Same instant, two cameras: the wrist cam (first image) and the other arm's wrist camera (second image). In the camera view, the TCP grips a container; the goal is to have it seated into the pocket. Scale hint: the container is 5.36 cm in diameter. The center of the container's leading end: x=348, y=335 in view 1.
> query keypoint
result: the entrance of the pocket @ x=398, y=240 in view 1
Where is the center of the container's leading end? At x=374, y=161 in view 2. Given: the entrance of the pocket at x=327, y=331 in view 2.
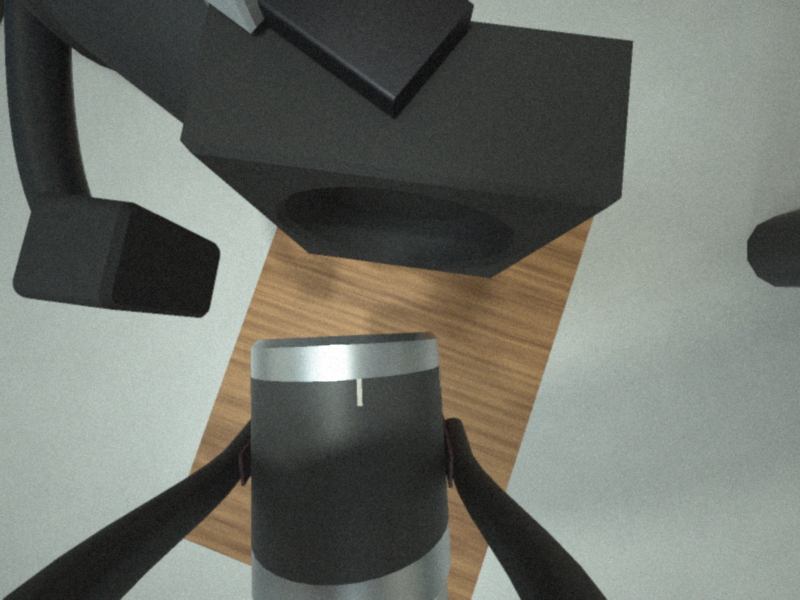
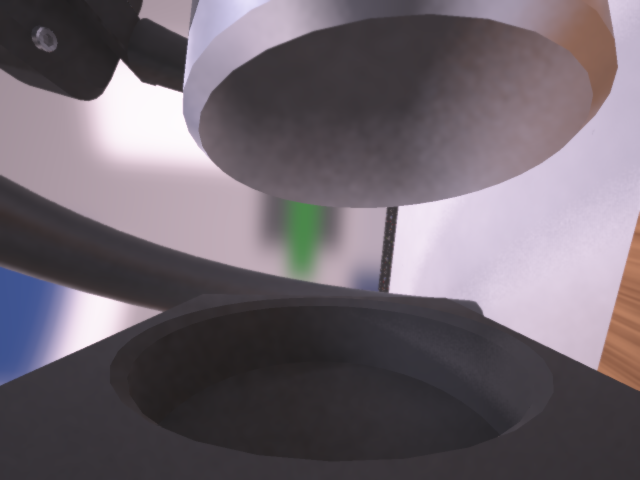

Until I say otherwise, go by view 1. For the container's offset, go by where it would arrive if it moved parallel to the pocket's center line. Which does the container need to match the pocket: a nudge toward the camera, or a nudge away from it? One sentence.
It needs a nudge toward the camera.
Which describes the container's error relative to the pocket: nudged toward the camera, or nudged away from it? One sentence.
It's nudged away from the camera.
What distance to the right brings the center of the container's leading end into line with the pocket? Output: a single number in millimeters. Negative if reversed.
10.4
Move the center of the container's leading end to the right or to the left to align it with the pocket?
Right
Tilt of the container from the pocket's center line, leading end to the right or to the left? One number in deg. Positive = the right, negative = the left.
-10
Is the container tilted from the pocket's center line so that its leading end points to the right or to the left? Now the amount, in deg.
10 deg left
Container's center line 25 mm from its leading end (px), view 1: x=351, y=421
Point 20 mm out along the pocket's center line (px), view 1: x=388, y=309
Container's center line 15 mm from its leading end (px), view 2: x=373, y=73
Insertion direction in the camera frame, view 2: [-0.01, 1.00, 0.00]
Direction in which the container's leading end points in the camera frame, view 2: [-0.02, 0.98, -0.18]
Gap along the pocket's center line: 29.1 mm
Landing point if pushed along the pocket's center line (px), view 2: x=372, y=354
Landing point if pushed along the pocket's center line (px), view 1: x=362, y=241
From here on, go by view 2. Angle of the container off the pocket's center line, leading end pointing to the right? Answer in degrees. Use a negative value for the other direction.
1
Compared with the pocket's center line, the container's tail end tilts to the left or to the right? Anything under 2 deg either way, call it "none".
none
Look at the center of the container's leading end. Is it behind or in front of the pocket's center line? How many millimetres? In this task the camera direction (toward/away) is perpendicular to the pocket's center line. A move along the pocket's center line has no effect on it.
10.6 mm in front
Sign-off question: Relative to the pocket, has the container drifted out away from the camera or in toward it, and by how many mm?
In toward the camera, 10.6 mm
